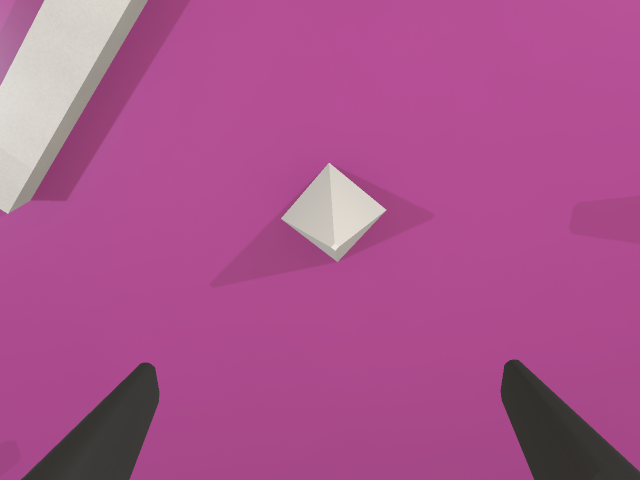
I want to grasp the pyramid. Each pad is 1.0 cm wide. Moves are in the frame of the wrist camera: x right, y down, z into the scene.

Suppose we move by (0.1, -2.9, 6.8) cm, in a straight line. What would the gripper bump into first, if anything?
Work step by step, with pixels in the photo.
Path of the gripper's tip: (329, 379) to (327, 242)
Height above the table: 10.4 cm to 3.1 cm
Nothing is in the way.
Answer: Nothing
